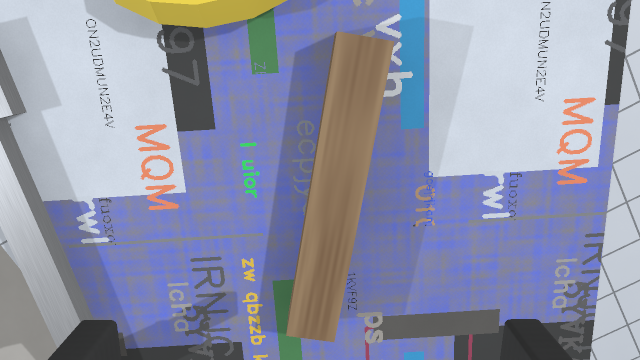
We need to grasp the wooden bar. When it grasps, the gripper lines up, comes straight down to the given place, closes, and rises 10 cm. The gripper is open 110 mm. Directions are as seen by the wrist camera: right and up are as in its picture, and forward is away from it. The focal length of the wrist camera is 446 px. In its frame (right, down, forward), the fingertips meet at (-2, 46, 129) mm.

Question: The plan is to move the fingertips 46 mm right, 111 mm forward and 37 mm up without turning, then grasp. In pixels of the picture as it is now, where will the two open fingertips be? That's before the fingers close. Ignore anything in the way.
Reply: (298, 197) and (502, 198)

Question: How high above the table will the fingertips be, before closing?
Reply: 3 mm

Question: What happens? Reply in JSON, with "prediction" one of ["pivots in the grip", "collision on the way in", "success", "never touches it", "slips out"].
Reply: {"prediction": "success"}

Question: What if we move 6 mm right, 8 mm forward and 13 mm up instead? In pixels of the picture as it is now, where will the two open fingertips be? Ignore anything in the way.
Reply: (152, 290) and (511, 290)

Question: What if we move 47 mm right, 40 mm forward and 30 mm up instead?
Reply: (291, 223) and (580, 223)

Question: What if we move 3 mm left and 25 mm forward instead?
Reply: (145, 314) and (464, 314)

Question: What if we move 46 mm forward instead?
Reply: (173, 298) and (453, 298)

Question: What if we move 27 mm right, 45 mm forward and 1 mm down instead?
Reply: (240, 302) and (522, 302)

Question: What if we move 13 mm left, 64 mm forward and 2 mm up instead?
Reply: (155, 283) and (410, 283)
